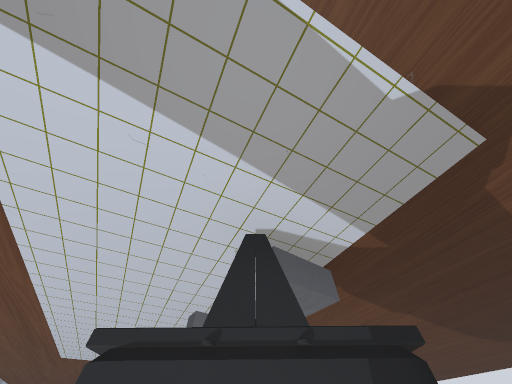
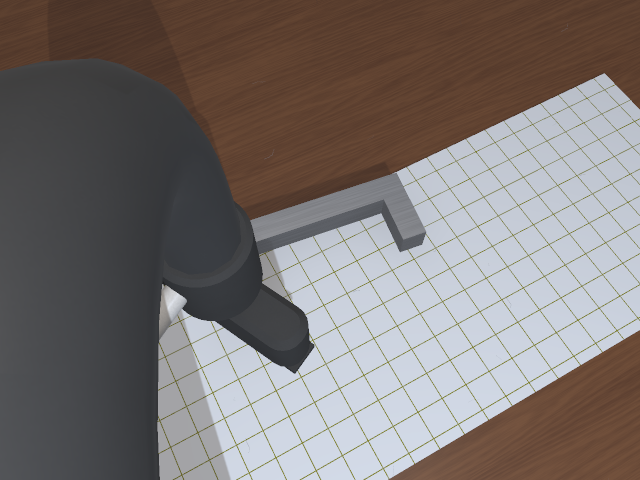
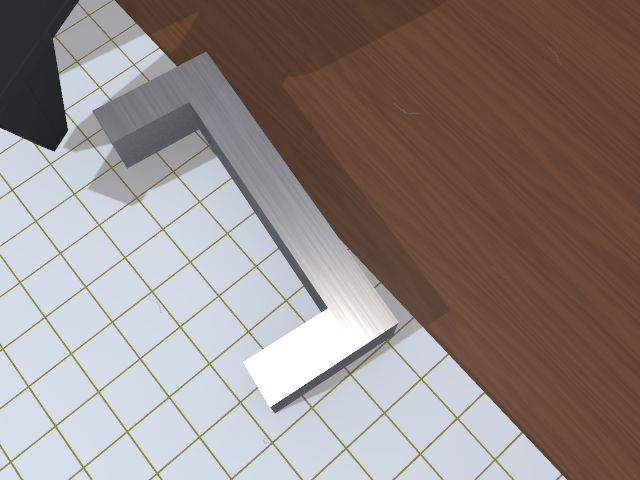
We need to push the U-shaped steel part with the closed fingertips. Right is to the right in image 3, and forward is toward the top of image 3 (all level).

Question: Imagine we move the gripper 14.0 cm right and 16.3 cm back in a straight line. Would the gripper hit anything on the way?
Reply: Yes
